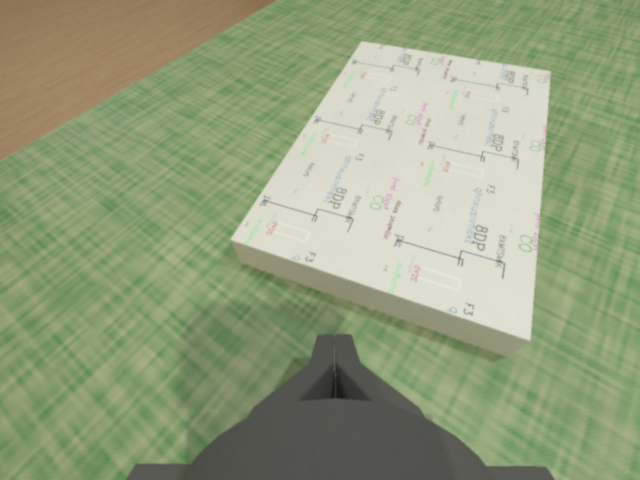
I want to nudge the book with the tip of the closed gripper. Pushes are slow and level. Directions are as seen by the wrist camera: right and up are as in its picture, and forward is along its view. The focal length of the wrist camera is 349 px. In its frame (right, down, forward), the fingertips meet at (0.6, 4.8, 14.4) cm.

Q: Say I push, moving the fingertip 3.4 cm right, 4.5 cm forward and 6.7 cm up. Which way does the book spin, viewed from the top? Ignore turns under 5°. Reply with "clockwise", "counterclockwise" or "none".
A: none
